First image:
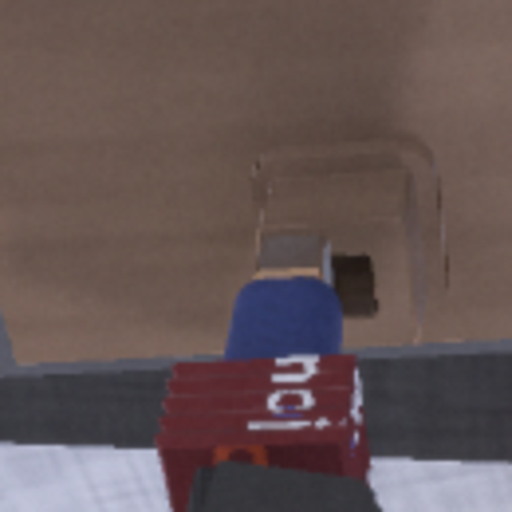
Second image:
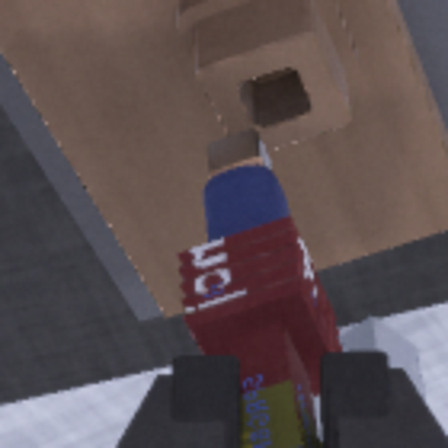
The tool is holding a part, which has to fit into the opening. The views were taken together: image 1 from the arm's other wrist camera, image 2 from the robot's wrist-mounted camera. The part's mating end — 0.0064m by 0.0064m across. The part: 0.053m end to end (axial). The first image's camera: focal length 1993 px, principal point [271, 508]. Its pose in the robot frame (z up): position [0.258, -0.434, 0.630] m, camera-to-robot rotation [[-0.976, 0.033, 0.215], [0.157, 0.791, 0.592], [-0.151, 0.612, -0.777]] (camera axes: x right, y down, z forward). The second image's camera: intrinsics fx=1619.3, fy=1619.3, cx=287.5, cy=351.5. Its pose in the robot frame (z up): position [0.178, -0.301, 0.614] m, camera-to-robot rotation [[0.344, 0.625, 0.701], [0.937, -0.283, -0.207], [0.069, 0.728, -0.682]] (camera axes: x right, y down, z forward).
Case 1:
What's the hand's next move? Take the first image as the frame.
Swing the part's back end 3° left and 2° closer to the camera, pivoting on its leading end. Shift the part 4.4 mm right and 4.5 mm farther from the camera. Then guide it straight in.
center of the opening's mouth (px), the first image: [338, 287]
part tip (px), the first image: [297, 263]
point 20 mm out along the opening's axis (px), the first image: [310, 403]
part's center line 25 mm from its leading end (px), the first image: [271, 426]
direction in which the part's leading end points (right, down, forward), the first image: [0.10, -0.66, 0.75]
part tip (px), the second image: [239, 155]
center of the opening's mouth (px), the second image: [275, 99]
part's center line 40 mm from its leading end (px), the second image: [274, 394]
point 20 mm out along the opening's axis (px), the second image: [286, 213]
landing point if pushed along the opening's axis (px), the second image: [237, 129]
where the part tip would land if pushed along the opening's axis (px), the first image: [304, 238]
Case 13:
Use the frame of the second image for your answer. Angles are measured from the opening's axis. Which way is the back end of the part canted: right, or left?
It's canted right.
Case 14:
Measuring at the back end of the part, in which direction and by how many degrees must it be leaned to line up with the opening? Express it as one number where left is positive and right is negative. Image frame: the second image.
+3°
